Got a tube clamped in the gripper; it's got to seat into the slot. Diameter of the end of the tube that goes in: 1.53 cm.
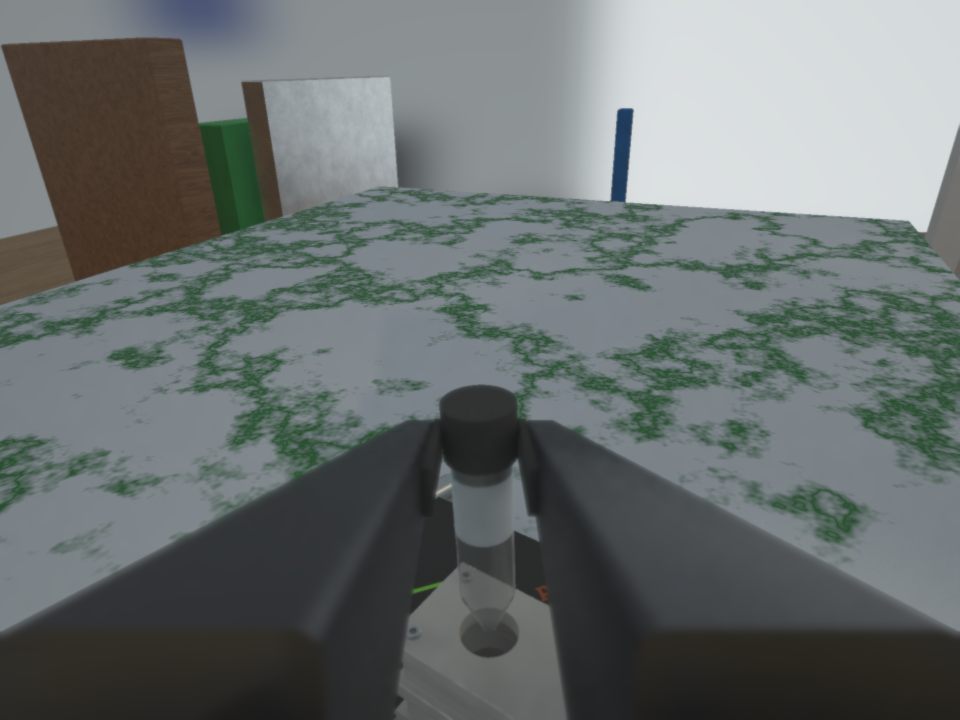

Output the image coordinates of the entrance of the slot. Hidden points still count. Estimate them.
(489, 631)
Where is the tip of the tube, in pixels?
(489, 626)
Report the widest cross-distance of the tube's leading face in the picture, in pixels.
13 px
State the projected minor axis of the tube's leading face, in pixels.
11 px
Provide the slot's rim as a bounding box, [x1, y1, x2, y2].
[459, 607, 519, 657]
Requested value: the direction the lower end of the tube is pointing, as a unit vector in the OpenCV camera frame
[0.04, 0.91, 0.41]
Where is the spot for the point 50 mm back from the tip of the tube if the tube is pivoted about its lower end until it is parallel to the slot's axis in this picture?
(487, 483)
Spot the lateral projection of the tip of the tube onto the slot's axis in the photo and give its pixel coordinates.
(489, 615)
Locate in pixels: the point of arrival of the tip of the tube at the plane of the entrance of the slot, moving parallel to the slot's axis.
(489, 643)
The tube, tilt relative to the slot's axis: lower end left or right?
right
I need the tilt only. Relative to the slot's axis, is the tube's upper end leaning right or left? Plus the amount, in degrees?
left, 2°
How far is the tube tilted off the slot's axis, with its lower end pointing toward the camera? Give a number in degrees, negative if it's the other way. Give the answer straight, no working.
1
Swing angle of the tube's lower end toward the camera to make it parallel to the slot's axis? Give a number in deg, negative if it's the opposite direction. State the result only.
-1
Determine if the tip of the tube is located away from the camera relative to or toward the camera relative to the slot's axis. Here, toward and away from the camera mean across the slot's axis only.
toward
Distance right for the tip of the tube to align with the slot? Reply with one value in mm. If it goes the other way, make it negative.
0
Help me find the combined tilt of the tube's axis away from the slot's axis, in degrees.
2°
